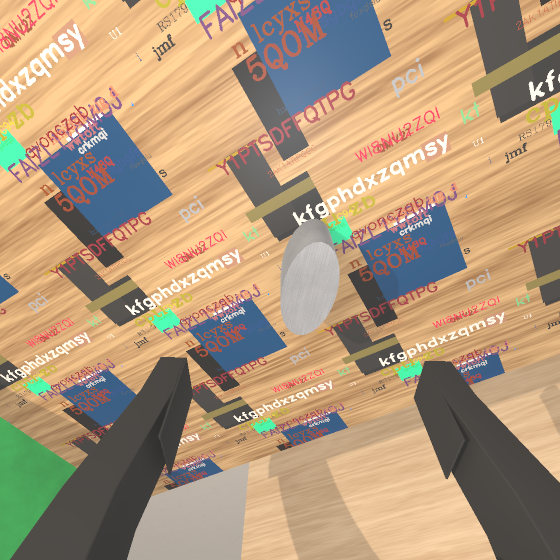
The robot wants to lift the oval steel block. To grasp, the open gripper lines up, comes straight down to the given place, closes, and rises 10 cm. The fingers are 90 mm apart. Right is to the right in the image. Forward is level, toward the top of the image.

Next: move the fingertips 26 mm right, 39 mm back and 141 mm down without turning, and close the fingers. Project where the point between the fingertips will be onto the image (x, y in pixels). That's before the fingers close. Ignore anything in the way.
(326, 280)

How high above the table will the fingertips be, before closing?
24 mm

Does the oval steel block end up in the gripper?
Yes.

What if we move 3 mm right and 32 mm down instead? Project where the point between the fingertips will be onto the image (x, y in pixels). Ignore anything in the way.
(307, 327)

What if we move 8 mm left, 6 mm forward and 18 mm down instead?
(283, 336)
